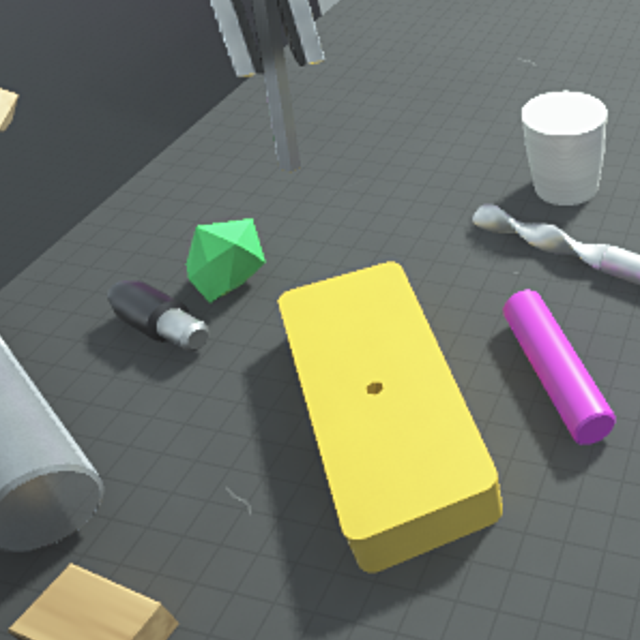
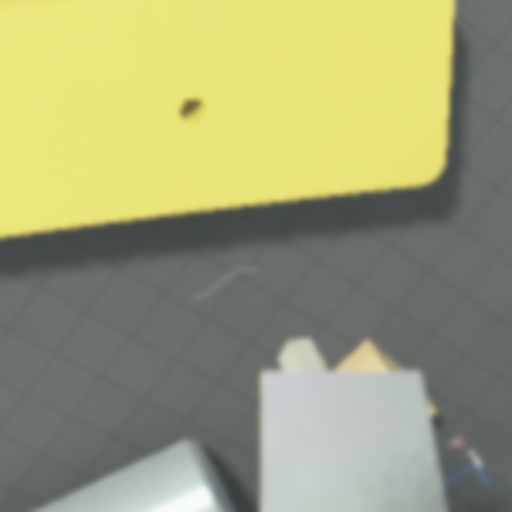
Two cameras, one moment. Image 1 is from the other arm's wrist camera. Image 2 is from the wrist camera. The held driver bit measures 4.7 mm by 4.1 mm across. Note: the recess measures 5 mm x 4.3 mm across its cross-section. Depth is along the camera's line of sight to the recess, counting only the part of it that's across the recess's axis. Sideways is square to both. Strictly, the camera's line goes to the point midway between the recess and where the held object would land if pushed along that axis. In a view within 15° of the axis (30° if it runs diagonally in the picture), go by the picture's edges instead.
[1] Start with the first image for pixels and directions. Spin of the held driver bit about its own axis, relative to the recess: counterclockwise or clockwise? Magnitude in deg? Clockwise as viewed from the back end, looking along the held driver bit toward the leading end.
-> Can't tell exactly from this view: probably between 14° clockwise and 14° counterclockwise. A closer look or another angle would help.
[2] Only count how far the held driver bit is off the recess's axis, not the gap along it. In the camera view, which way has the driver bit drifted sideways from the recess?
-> To the left
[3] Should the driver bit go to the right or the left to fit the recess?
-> It should go to the right.
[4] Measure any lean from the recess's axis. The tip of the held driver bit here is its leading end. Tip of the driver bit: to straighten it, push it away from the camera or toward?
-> Away
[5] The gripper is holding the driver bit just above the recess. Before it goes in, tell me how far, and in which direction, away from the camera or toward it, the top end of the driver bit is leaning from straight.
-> 5 degrees, away from the camera
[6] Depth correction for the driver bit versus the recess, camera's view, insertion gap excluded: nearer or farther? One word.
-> nearer
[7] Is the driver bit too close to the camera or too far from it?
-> Too far
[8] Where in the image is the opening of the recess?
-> (374, 388)
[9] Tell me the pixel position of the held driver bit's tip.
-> (289, 167)
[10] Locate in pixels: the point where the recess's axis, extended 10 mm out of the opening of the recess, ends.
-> (366, 363)
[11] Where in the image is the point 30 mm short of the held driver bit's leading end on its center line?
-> (266, 17)
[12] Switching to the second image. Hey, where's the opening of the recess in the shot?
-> (192, 110)
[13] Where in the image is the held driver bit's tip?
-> (299, 355)
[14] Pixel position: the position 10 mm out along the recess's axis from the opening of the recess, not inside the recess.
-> (205, 133)
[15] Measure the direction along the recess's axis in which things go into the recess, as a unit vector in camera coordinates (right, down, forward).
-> [-0.24, -0.54, 0.80]
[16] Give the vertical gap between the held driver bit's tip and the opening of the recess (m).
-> 0.0701 m
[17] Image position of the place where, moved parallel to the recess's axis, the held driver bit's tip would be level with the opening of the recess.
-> (182, 126)
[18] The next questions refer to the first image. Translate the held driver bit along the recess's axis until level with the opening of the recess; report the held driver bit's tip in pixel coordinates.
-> (363, 386)
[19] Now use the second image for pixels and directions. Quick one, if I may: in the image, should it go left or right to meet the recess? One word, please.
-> right
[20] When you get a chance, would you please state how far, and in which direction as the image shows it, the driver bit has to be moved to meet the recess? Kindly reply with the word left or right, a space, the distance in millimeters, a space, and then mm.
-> right 2.7 mm
